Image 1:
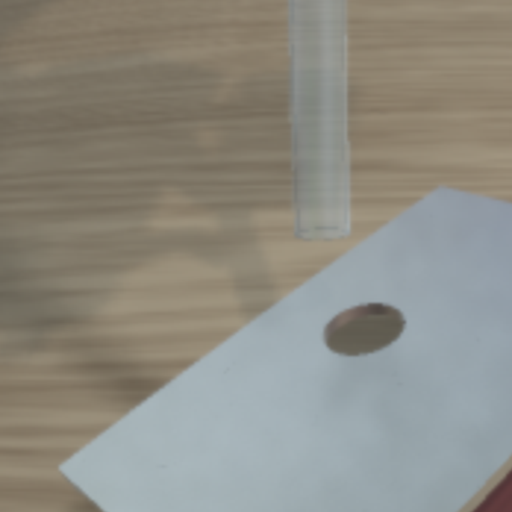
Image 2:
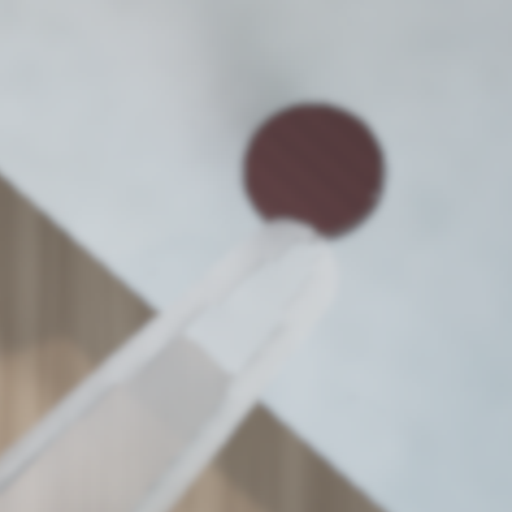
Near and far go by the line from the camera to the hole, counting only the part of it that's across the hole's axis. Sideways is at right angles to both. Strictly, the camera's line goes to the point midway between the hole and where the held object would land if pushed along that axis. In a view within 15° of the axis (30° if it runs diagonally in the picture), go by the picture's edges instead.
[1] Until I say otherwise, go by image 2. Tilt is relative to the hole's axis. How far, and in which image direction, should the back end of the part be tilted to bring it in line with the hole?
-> 13° to the right
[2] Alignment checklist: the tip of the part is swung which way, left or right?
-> right
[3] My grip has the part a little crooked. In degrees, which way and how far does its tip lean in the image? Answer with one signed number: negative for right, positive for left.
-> -13°
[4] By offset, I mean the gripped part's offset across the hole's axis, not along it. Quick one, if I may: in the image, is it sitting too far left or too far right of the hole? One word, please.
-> left
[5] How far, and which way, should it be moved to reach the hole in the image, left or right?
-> 5.4 mm right
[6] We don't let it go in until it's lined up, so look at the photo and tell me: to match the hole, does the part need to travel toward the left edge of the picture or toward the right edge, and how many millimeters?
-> Toward the right edge, 5.4 mm
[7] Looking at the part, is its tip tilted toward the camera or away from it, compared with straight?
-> away
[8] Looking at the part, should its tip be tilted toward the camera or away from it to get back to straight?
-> toward
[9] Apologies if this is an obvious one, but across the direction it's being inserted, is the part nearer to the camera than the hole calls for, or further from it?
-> further
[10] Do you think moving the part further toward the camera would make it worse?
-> No
